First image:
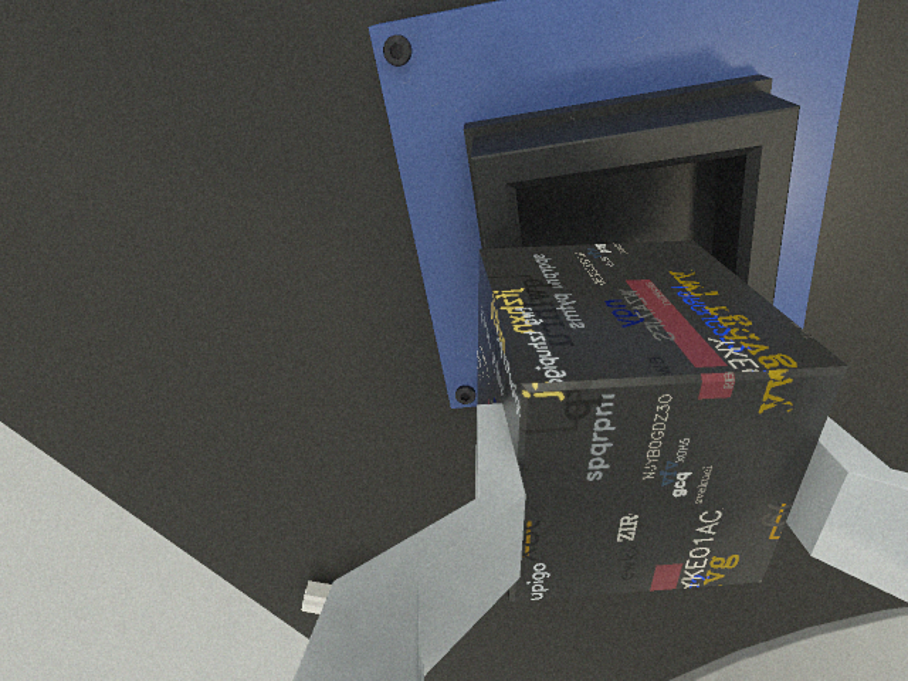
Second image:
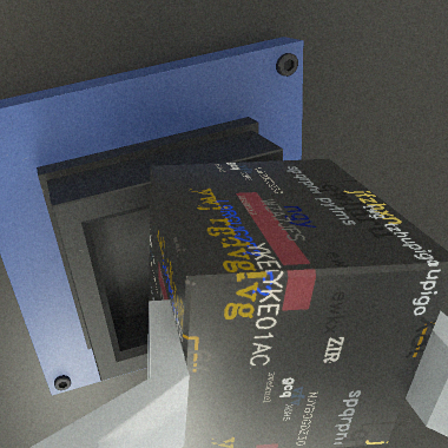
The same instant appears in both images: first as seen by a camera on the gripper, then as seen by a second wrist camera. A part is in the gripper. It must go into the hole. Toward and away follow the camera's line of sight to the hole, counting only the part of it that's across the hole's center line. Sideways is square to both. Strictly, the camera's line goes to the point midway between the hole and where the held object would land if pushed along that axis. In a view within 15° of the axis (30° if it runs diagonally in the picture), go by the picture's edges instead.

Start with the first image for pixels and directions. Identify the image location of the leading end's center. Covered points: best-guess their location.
(575, 336)

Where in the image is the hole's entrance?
(630, 277)

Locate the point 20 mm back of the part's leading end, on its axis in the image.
(602, 388)

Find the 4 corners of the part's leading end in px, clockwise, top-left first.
(482, 251), (686, 242), (653, 408), (479, 418)

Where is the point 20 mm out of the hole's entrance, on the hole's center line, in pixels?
(652, 323)

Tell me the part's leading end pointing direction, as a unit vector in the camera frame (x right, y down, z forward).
[-0.08, -0.50, 0.86]

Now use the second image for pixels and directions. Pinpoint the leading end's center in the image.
(231, 240)

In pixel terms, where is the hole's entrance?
(183, 276)

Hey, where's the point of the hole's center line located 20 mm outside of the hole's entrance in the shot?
(208, 317)

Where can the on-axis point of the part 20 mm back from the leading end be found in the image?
(253, 282)

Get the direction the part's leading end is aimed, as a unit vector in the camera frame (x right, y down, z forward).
[-0.08, -0.50, 0.86]

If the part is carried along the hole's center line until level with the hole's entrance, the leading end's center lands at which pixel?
(224, 232)

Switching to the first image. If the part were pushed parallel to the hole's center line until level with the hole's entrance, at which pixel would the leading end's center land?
(573, 326)

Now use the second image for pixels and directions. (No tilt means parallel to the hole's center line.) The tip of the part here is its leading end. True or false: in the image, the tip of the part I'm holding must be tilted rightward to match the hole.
False

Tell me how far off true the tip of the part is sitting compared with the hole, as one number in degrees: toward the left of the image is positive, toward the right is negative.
-7°

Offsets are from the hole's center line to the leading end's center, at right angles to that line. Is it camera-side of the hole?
Yes.

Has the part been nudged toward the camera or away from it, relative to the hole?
Toward it

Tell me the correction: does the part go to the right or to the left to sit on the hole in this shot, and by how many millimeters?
To the left, 16 millimeters

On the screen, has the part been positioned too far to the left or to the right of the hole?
It has been positioned too far to the right.

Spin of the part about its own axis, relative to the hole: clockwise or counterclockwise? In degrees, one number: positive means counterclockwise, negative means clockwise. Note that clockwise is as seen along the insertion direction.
-9

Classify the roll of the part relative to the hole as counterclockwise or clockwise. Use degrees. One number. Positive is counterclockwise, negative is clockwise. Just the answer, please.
-9
